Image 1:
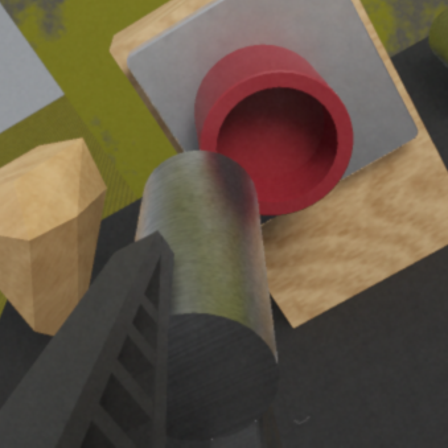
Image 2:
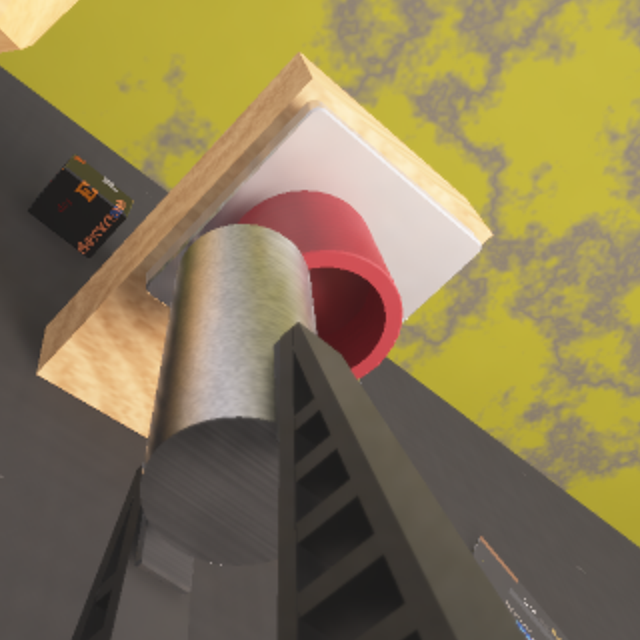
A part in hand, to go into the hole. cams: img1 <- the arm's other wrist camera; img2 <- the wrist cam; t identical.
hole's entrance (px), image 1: (277,146)
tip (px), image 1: (200,202)
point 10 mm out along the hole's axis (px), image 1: (284,161)
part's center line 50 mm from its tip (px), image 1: (196,345)
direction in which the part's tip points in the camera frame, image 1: [-0.01, -0.41, 0.91]
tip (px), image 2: (243,284)
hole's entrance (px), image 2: (319,325)
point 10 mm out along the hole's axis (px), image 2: (327,353)
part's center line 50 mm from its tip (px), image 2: (238,454)
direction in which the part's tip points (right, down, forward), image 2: [-0.01, -0.41, 0.91]
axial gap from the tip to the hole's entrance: 4.5 mm
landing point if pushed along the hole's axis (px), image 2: (241,272)
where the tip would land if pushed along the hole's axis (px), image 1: (199,194)

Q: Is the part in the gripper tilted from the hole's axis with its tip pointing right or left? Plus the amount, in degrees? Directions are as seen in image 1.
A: right, 5.2 deg

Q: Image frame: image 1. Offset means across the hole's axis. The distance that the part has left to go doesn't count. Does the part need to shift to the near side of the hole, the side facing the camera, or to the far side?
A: near

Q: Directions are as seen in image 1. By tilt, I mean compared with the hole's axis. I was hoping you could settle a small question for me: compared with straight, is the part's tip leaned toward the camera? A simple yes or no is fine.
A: Yes

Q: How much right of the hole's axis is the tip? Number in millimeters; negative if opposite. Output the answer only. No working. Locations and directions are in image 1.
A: -21.6

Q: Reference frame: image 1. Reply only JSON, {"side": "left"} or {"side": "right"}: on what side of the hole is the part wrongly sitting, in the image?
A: {"side": "left"}
